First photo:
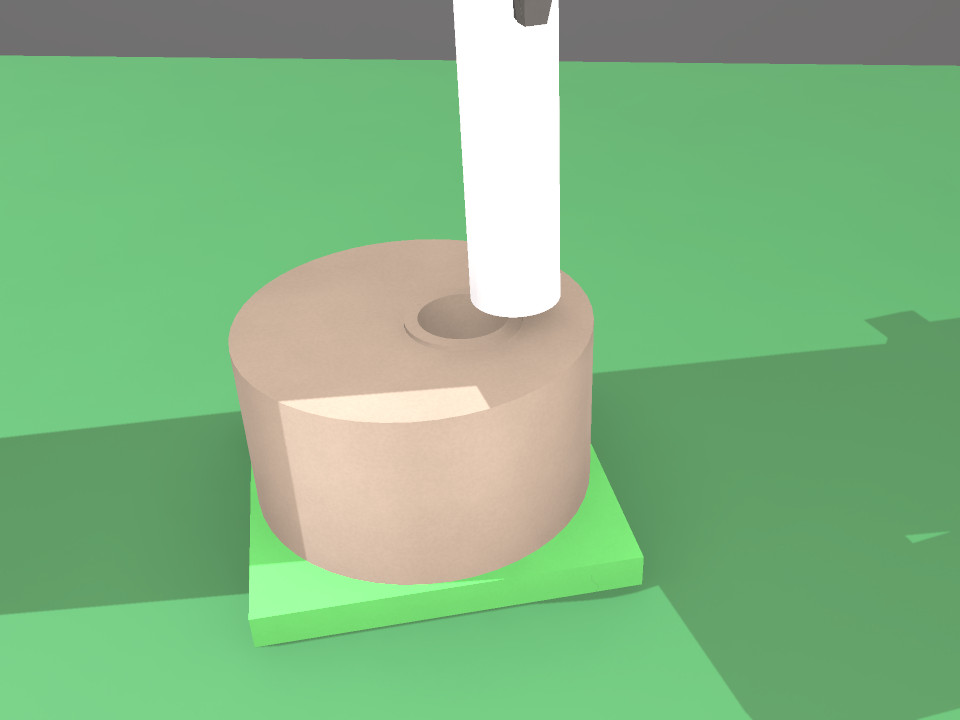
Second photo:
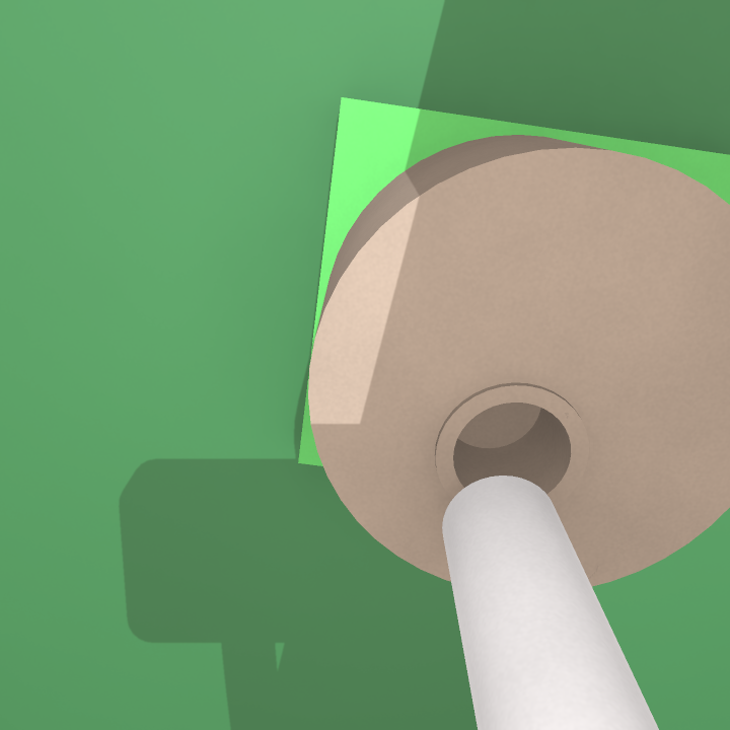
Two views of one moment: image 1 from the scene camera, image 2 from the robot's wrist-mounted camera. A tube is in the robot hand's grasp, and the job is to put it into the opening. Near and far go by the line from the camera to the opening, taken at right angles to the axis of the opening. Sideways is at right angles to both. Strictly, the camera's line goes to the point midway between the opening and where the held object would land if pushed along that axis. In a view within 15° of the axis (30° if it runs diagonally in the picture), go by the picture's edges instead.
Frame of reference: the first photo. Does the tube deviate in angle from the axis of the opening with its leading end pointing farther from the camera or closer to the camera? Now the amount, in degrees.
0°

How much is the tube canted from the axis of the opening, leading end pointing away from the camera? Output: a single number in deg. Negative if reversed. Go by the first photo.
0

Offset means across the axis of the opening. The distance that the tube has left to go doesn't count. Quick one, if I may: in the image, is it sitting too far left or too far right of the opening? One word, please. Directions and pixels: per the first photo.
right

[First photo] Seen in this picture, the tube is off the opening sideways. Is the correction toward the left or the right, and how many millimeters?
Toward the left, 13 mm

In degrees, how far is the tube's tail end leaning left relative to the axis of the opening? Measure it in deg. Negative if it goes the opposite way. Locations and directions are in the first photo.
1

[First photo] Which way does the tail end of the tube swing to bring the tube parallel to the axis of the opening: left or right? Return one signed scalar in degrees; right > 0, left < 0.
1

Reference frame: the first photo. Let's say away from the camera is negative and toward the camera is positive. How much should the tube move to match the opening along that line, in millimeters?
+2 mm

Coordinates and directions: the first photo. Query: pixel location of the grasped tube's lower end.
[515, 295]

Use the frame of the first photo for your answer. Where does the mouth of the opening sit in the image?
[463, 315]

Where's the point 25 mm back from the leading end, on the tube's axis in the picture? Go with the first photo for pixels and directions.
[512, 197]

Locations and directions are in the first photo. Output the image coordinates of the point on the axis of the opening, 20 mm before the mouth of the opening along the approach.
[459, 239]

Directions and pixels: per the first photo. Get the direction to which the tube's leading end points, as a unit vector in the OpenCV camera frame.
[0.05, 0.85, 0.53]

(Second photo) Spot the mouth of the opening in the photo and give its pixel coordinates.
[512, 456]

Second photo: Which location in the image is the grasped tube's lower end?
[499, 525]

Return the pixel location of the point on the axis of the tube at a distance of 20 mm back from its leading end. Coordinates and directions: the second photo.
[521, 596]

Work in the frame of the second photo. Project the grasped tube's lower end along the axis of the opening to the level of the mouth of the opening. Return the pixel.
[495, 513]

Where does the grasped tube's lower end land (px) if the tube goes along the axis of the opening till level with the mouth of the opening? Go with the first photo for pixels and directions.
[515, 310]

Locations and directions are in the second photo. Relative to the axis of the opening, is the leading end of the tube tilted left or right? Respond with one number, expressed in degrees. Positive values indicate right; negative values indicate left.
-1

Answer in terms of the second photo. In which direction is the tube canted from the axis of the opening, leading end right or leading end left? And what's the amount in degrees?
1° left
